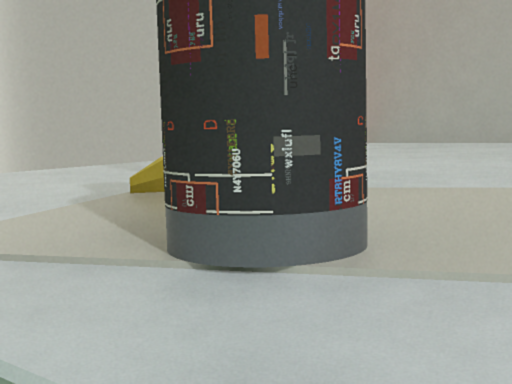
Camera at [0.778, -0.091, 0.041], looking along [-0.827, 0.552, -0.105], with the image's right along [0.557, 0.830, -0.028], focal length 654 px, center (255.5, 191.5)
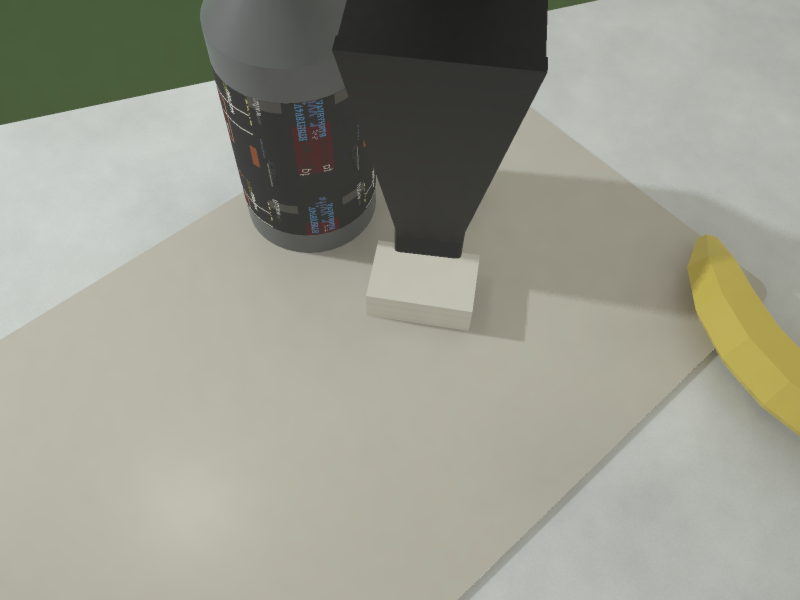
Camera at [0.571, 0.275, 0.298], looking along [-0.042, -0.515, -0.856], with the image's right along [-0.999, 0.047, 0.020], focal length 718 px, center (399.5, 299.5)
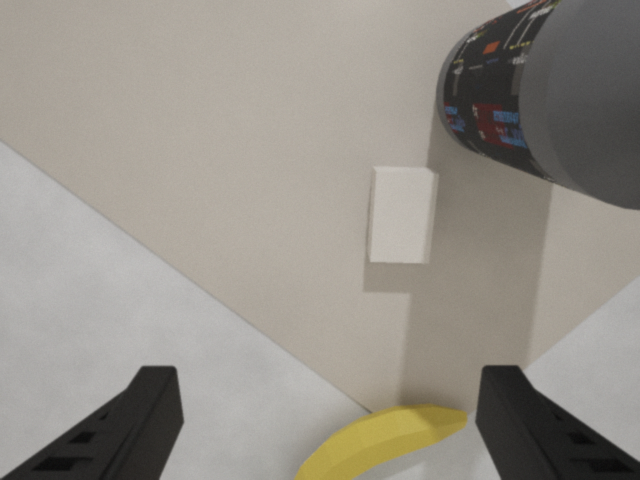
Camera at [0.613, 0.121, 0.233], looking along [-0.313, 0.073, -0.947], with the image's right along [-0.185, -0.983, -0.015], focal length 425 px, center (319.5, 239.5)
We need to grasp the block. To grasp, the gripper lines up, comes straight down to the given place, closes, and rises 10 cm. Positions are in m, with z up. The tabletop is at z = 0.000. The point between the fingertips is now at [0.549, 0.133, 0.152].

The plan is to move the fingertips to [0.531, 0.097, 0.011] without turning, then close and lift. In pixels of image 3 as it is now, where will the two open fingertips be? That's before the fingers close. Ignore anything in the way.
[334, 243] and [458, 242]

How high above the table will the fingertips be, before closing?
0.011 m

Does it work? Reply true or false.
true

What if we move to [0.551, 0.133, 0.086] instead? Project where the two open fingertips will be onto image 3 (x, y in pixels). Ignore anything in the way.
[236, 273] and [417, 272]

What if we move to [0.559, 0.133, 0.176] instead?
[118, 440] and [521, 441]

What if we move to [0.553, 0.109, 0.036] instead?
[303, 220] and [445, 219]

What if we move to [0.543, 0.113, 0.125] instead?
[283, 339] and [517, 338]

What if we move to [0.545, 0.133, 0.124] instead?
[215, 341] and [446, 341]
